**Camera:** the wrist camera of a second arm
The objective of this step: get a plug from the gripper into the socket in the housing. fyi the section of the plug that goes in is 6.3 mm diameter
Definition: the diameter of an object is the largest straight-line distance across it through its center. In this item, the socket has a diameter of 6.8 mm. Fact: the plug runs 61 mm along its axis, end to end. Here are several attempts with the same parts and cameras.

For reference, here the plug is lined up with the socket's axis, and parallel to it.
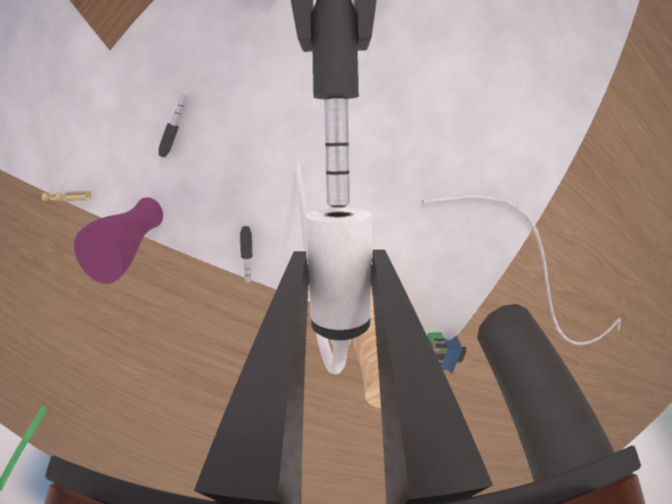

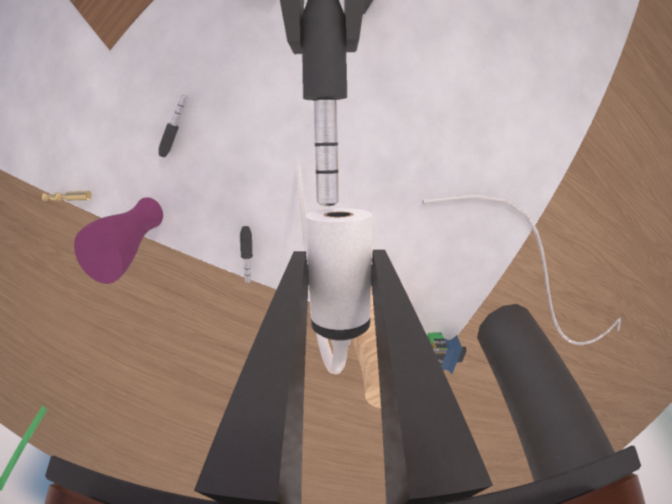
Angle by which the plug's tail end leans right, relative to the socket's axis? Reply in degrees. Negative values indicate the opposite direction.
0
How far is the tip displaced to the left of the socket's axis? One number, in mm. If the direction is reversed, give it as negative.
+3
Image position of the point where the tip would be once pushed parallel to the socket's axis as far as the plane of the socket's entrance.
[328, 213]
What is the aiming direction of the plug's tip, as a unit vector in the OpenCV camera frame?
[0.02, 0.95, 0.31]

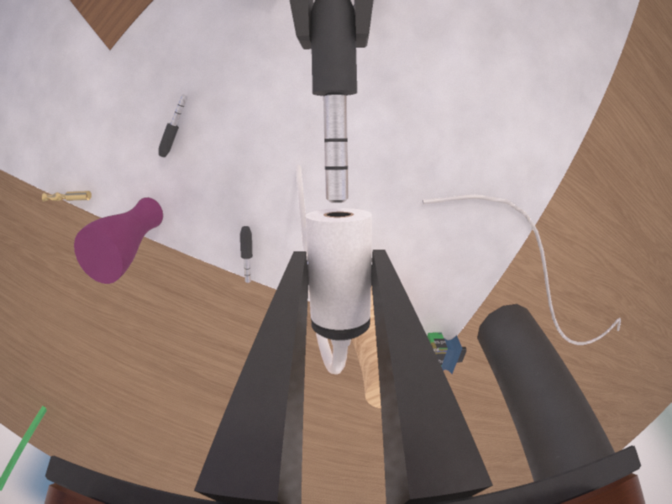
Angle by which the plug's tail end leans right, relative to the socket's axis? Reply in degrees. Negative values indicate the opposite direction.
0
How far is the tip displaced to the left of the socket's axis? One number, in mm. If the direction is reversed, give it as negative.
0
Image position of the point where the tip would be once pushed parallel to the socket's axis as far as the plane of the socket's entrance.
[337, 213]
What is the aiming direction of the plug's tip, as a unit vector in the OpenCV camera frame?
[0.02, 0.95, 0.31]

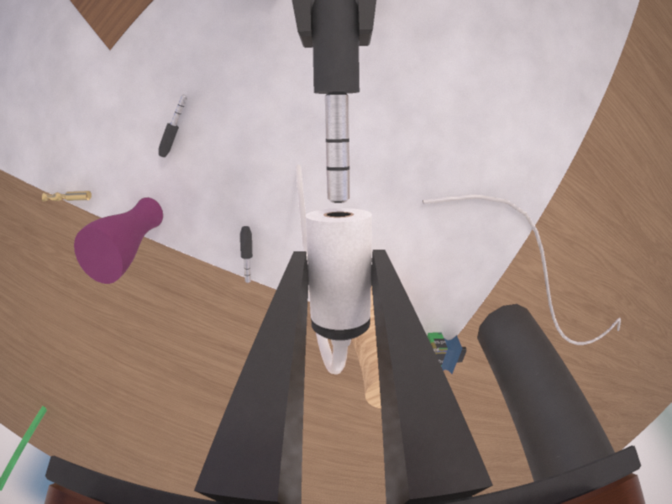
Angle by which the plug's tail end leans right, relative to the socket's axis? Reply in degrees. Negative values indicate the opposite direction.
0
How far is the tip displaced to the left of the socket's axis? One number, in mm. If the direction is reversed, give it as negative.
0
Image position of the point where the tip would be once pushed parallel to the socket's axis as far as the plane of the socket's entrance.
[338, 213]
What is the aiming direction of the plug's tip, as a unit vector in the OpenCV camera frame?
[0.02, 0.93, 0.37]

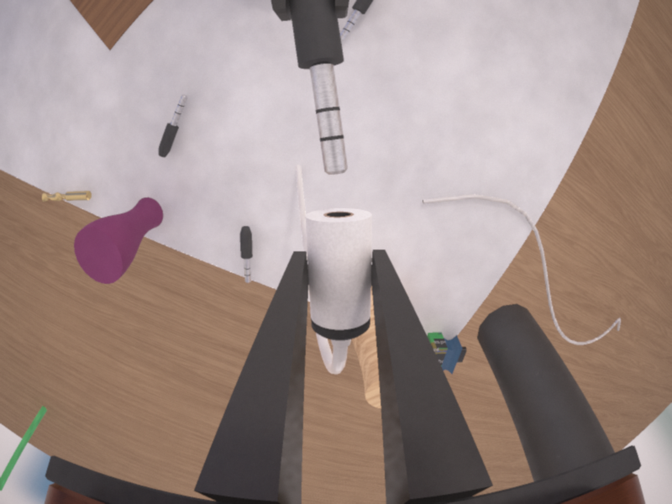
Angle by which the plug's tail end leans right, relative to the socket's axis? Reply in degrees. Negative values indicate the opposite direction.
-6
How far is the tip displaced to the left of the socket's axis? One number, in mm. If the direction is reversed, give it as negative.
0
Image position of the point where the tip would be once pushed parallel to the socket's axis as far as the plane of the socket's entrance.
[337, 215]
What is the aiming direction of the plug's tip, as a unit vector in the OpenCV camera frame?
[0.13, 0.94, 0.32]

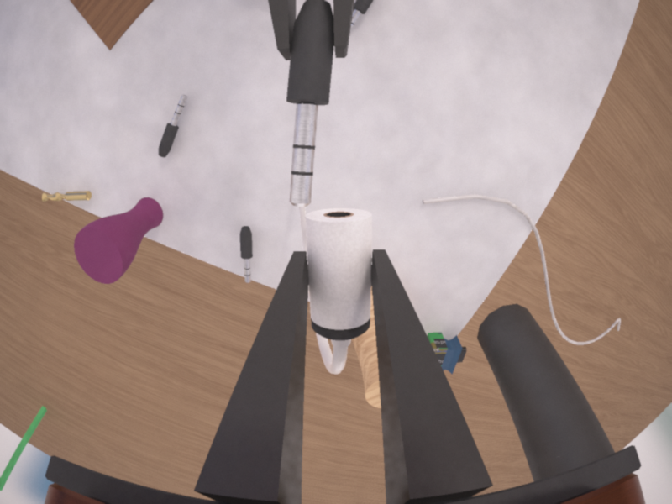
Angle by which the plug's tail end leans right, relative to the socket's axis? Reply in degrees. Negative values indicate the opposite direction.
+6
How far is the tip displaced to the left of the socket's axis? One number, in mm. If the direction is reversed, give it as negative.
+11
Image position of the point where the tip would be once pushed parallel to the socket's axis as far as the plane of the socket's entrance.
[300, 211]
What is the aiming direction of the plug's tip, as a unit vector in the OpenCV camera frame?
[-0.08, 0.95, 0.29]
